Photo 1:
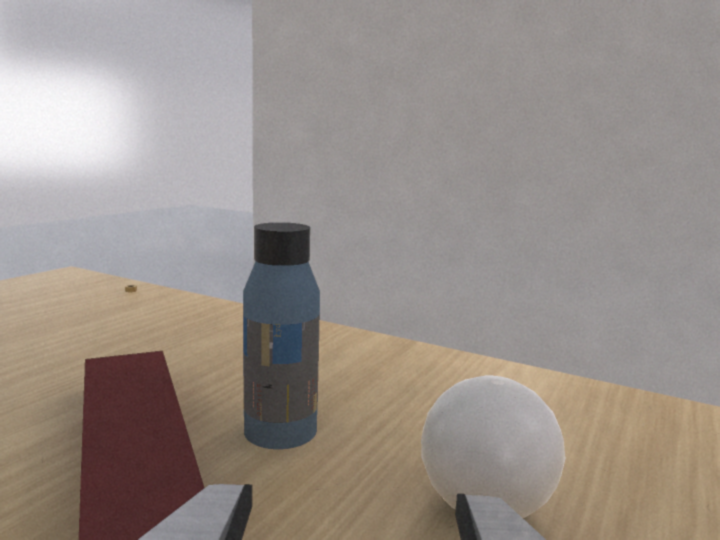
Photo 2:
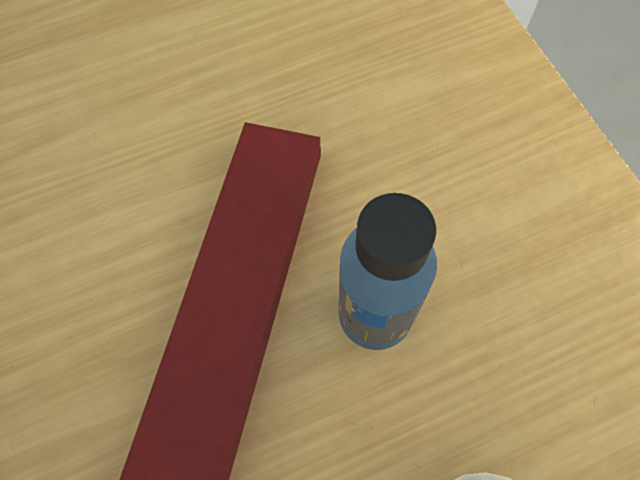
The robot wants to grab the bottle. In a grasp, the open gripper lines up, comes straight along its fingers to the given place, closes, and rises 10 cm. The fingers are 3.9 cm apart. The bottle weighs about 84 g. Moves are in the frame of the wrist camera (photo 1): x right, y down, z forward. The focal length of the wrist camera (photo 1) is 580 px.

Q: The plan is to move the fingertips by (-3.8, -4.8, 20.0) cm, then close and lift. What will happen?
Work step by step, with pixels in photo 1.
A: Open fingertips: (250, 260) and (322, 263)
Their height above the table: 9.1 cm
Way in: clear.
The fingers overlap it by 3.2 cm from their tips.
Width at the pads: 3.1 cm
Once gripped, the pads press on it about 20° from head-on.
Weight: about 84 g
Center of mass: (281, 343)
The pads can hold that.
Answer: It's held firmly, and lifts cleanly.

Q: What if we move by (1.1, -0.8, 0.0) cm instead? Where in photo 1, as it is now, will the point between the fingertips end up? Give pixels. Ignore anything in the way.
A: (412, 456)

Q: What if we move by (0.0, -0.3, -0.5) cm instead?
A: (351, 492)
